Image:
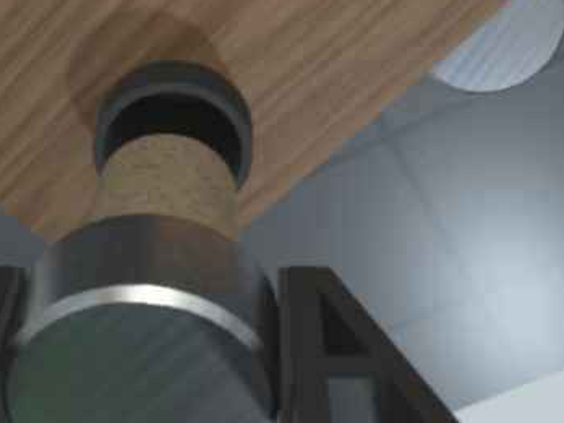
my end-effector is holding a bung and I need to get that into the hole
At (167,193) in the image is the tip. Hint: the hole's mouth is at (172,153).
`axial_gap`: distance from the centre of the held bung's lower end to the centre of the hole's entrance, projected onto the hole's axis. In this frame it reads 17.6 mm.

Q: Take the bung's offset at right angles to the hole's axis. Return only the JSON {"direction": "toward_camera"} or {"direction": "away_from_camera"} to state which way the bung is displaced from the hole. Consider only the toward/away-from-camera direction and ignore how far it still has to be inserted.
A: {"direction": "toward_camera"}
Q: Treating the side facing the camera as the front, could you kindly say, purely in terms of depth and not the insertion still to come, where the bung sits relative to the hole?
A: In front of it
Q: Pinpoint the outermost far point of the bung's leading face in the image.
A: (160,248)
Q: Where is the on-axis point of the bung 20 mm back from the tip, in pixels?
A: (154,292)
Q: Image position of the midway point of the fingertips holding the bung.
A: (153,301)
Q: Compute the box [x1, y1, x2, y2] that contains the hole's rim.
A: [103, 92, 242, 211]
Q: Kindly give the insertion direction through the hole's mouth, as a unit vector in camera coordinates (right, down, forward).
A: [-0.01, -0.47, 0.88]
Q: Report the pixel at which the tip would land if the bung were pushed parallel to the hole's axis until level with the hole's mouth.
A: (175,127)
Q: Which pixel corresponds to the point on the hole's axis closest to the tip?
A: (164,221)
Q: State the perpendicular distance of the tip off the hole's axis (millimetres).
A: 5
